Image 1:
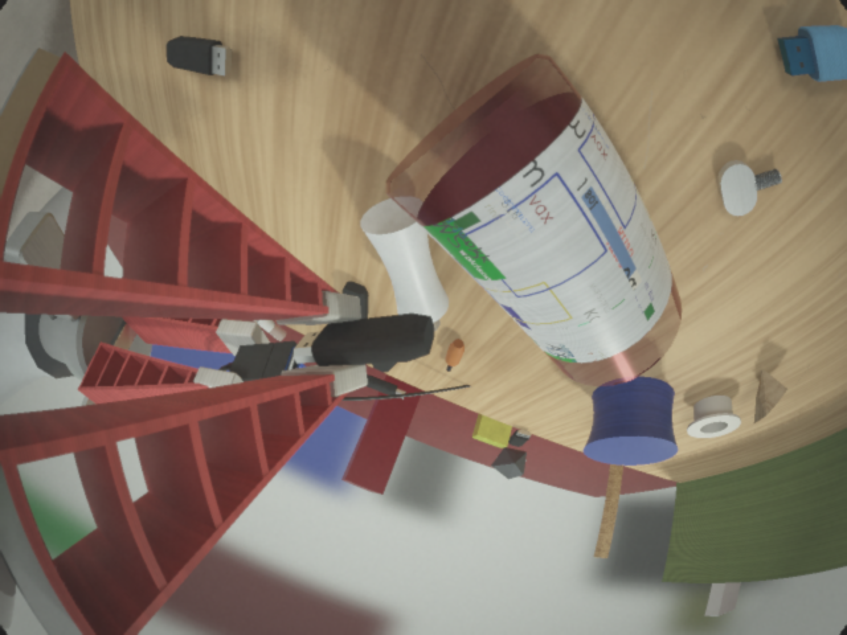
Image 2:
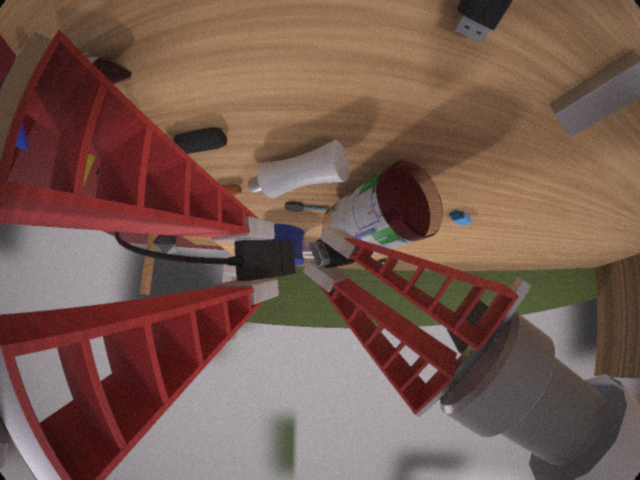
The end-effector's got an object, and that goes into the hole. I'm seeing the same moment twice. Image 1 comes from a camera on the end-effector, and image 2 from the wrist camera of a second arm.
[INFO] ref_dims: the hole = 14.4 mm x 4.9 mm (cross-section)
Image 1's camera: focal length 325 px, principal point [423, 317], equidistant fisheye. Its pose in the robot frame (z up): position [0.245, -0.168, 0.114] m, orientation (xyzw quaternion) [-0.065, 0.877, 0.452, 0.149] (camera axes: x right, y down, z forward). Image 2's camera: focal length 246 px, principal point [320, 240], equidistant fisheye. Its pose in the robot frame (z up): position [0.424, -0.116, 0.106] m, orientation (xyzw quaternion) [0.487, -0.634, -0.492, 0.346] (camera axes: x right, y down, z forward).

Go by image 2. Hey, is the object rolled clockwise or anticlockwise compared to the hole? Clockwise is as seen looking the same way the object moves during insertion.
Clockwise

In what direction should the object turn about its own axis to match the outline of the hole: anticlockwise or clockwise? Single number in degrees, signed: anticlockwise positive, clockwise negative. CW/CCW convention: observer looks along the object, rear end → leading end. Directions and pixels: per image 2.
21.8

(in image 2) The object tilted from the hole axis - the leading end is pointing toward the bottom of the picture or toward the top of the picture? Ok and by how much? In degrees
0.0°

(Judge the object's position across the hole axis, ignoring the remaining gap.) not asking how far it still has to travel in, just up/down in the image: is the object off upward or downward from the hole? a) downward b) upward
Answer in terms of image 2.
b

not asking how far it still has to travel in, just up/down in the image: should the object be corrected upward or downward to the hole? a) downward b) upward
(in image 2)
a

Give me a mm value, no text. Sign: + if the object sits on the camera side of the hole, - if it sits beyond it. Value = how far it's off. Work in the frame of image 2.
10

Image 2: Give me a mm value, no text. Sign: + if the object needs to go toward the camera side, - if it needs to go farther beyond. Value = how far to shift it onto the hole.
-10

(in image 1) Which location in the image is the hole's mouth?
[293, 364]

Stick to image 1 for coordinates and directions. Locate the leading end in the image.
[303, 345]

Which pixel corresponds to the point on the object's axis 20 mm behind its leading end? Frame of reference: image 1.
[352, 341]

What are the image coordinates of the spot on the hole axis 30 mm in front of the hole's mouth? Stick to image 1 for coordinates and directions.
[362, 360]

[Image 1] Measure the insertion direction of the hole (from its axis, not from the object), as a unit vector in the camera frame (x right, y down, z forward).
[-0.96, 0.11, 0.27]

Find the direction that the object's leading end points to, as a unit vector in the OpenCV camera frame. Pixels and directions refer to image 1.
[-0.96, 0.11, 0.27]

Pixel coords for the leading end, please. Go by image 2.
[315, 253]

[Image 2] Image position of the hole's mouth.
[289, 257]

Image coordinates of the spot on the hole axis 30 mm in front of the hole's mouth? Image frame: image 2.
[319, 255]

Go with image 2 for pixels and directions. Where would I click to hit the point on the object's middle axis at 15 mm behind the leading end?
[329, 252]

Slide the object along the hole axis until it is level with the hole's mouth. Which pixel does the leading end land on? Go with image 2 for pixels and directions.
[303, 253]

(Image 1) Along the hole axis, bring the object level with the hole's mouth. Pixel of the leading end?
[279, 347]
